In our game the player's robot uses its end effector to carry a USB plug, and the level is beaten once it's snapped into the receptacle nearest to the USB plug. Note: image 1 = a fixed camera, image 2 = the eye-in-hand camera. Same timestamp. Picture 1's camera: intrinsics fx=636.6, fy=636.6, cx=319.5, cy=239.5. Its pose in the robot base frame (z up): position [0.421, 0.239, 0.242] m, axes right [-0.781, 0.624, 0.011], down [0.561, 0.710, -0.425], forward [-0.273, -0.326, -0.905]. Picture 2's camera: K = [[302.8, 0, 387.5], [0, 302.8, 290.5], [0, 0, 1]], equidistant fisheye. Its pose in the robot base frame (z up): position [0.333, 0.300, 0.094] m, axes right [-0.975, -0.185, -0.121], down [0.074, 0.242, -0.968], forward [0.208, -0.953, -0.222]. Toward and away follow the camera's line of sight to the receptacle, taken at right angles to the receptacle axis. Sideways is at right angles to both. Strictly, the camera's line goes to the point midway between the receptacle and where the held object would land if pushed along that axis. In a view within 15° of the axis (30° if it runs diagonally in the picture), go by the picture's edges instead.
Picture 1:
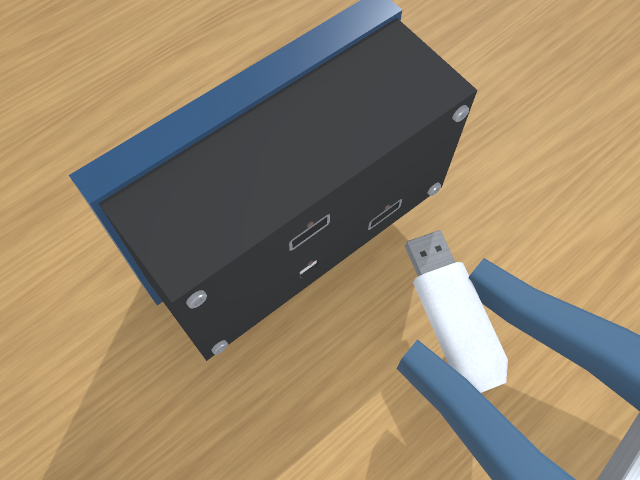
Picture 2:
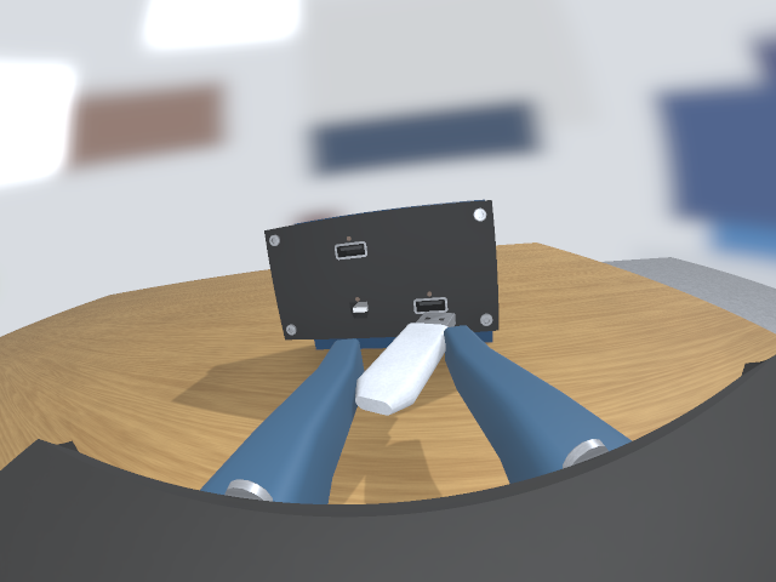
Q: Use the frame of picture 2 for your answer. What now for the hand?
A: Tilt the USB plug's tail end 16° right and 10° toward the camera, pivoting on its tip. Move the USB plug 4 mm left. Then slide it straight in.

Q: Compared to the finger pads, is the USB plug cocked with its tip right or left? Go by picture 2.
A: Right
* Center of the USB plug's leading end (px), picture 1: (422, 237)
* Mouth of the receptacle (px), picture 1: (385, 214)
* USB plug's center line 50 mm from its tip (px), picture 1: (488, 385)
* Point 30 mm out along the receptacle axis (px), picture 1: (448, 281)
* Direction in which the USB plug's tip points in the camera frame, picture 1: [-0.35, -0.89, 0.29]
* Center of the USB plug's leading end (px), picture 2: (440, 317)
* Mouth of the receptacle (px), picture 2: (430, 305)
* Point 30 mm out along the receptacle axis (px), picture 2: (425, 332)
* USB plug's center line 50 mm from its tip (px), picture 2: (374, 403)
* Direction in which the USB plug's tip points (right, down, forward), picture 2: [0.46, -0.36, 0.81]
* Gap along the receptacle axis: 13 mm
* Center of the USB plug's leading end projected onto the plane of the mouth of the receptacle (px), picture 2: (440, 307)
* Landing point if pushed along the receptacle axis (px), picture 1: (394, 208)

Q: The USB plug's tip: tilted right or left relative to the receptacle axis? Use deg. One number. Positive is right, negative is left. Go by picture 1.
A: 19

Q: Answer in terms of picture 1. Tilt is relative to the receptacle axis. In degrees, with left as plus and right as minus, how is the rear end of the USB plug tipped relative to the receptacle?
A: +19°
